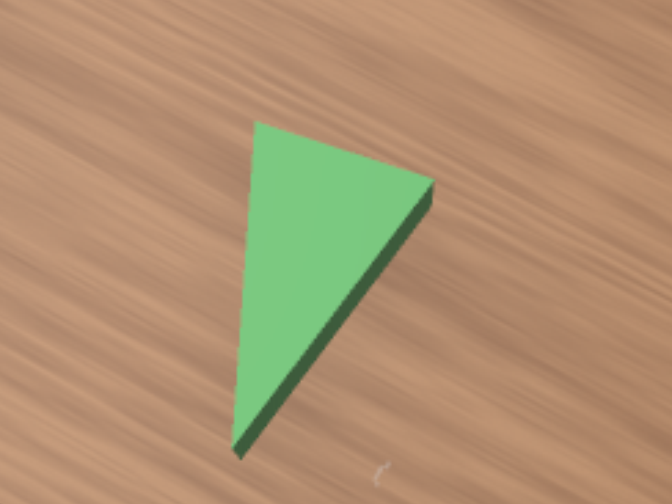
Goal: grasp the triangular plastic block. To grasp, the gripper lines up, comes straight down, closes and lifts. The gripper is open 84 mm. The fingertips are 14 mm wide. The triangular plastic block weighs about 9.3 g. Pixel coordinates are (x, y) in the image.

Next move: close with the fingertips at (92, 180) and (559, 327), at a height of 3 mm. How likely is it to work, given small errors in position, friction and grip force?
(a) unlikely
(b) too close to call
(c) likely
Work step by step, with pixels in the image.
Way in: clear.
The fingers overlap it by 10 mm from their tips.
Width at the pads: 26 mm
Once gripped, the pads press on it about 15° from head-on.
Weight: about 9.3 g
Center of mass: (310, 258), 3 mm horizontally from the middle of where it's gripped
The pads can hold that.
Answer: c
